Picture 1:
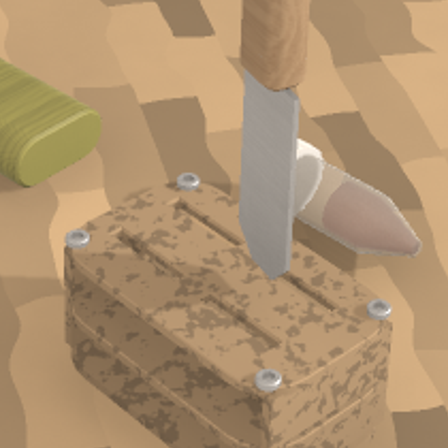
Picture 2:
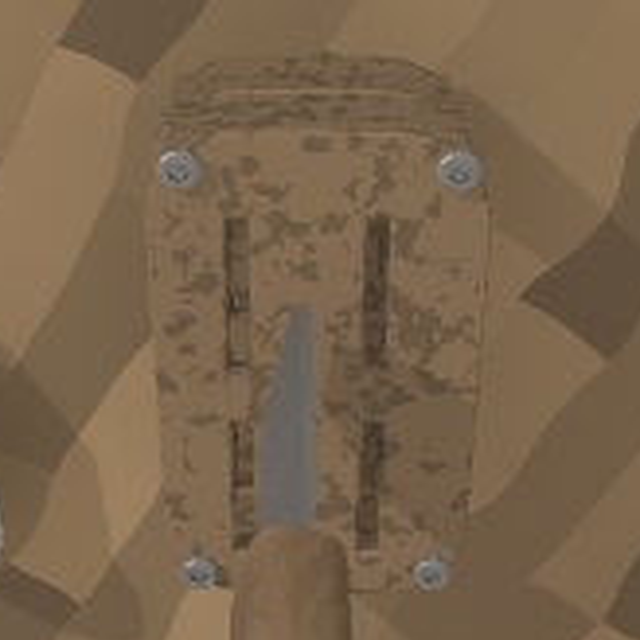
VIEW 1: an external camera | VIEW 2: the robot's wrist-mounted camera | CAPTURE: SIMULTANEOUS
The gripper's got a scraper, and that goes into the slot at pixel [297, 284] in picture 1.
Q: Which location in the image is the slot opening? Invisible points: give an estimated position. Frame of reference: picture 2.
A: (239, 296)
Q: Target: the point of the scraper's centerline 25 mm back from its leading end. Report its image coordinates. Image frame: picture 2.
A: (285, 428)
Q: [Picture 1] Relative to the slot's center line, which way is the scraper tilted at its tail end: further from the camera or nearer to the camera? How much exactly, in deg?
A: 0.0°
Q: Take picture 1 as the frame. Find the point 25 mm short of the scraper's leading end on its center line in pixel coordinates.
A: (266, 192)
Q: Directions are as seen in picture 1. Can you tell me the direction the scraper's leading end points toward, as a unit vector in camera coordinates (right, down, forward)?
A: [-0.06, 0.88, 0.47]
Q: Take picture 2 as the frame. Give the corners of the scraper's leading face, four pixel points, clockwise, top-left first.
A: (289, 319), (294, 320), (277, 377), (272, 376)
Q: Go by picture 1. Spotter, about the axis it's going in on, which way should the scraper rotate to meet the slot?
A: Counterclockwise
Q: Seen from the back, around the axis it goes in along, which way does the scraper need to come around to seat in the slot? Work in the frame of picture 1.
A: Counterclockwise
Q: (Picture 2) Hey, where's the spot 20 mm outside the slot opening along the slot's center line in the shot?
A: (238, 355)
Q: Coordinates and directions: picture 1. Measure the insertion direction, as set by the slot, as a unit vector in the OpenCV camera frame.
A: [-0.06, 0.88, 0.47]
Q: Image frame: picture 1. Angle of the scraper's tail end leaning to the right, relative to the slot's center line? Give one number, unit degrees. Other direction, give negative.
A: 0.0
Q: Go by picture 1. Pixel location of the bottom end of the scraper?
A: (262, 268)
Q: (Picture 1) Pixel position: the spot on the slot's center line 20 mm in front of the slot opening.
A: (300, 225)
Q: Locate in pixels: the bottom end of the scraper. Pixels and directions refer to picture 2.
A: (283, 348)
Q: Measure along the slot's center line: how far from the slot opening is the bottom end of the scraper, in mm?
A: 4.9 mm
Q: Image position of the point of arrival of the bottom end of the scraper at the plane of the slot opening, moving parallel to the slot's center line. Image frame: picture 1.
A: (262, 282)
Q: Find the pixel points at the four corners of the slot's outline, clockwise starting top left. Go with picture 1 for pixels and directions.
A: (258, 264), (267, 259), (336, 306), (327, 311)
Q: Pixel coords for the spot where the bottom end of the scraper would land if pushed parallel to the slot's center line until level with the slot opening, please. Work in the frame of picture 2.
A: (283, 334)
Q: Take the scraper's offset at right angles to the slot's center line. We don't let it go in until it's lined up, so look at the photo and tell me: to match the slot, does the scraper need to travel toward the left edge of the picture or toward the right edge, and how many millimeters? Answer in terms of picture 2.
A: Toward the left edge, 6.7 mm
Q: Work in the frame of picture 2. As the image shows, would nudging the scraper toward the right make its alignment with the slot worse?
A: Yes
